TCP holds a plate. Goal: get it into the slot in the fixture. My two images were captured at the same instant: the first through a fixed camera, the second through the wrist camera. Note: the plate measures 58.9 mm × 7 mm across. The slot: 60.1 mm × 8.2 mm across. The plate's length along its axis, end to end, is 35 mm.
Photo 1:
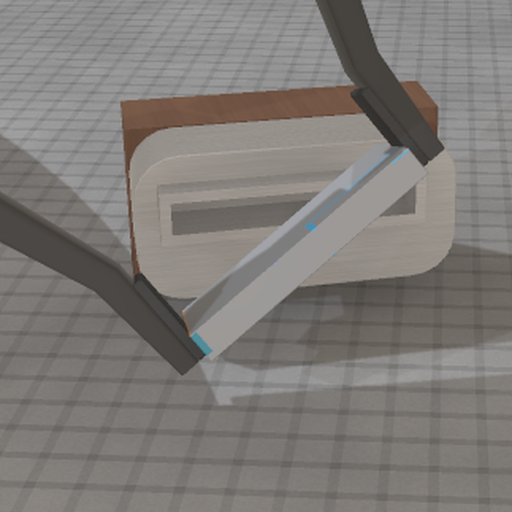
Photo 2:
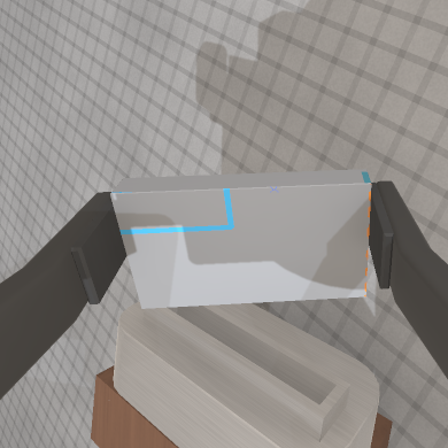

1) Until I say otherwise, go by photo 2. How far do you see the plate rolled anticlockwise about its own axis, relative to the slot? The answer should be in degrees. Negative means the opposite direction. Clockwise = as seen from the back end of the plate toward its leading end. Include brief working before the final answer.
Across its leading end, its midline runs from (146, 298) to (363, 287)
Matched to the slot, that would run from (184, 254) to (351, 344)
So it's rolled about 36° anticlockwise
So: 36
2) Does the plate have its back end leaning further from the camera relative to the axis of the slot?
no
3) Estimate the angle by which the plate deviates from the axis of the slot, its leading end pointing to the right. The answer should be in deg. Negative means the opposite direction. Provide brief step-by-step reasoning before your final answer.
Leading end at (256, 293)
30 mm back along its center line: (246, 200)
If it were straight, that would be at (271, 186)
The difference has a component of 22.3 px to the left
At about 4.01 px/mm, that's 22.3 / 4.01 = 5.6 mm
Its back end leans asin(5.6 / 30) = 11° that way, so its leading end points to the right
So: 11
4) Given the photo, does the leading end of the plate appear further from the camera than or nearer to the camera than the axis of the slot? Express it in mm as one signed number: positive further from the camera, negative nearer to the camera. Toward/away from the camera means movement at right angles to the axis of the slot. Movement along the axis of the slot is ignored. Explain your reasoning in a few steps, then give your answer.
Photo 2: leading end at (256, 293), slot at (237, 339)
Photo 1: leading end at (289, 238), slot at (296, 209)
Let g be the gap along the axis, d the offset away from photo 2's camera, and s the offset to the right in photo 2
s ≈ 3.5 mm
In photo 2 it looks 11.3 mm out along the axis: 0.82 g + 0.58 d - 0.01 s = 11.3
In photo 1 it looks 5.6 mm out along the axis: 0.43 g + 0.86 d + 0.28 s = 5.6
Solving: g = 15.5 mm, d = -2.4 mm
So: -2.4
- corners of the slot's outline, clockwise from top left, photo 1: (170, 204), (416, 183), (415, 213), (172, 235)
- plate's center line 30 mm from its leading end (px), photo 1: (307, 250)
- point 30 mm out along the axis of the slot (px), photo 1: (318, 262)
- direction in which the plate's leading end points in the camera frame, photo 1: [-0.20, -0.03, 0.98]
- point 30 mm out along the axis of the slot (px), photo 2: (251, 238)
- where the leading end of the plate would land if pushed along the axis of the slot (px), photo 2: (249, 345)
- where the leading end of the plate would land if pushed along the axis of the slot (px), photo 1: (279, 211)
